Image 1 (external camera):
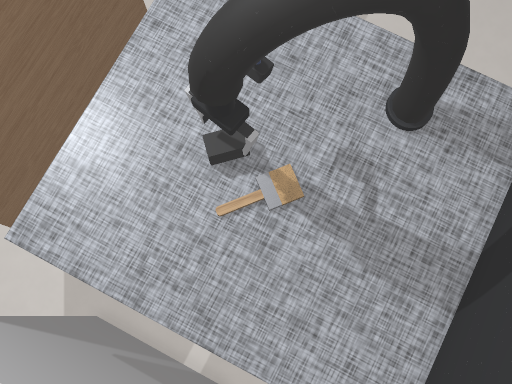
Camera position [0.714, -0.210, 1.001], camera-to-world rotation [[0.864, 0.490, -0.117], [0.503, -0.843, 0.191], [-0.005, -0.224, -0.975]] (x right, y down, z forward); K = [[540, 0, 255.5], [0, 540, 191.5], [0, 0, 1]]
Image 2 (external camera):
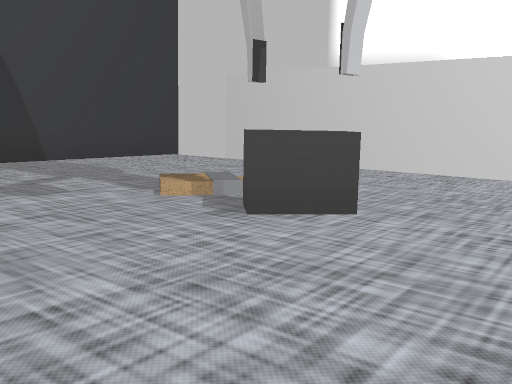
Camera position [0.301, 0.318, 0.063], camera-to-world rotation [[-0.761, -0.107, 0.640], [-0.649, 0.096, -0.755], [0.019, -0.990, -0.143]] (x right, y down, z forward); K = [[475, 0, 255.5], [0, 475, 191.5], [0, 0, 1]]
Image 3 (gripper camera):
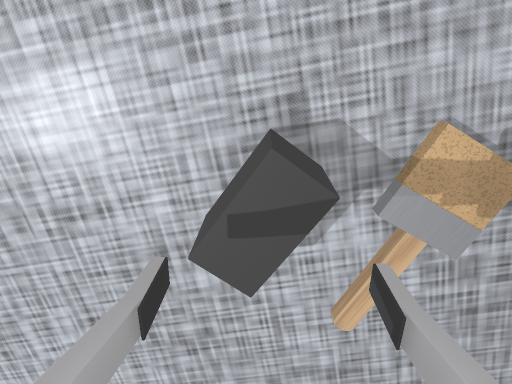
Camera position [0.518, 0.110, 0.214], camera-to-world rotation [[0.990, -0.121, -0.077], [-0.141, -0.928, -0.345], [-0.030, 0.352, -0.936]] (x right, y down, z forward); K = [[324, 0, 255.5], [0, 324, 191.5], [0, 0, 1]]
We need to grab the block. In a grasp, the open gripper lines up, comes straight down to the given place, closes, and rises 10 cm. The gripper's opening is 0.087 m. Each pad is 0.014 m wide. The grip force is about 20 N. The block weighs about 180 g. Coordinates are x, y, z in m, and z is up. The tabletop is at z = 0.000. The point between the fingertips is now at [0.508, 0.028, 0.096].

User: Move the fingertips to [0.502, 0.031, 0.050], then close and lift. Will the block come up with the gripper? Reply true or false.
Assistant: true

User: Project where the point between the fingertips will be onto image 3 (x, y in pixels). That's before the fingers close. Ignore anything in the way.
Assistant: [257, 221]
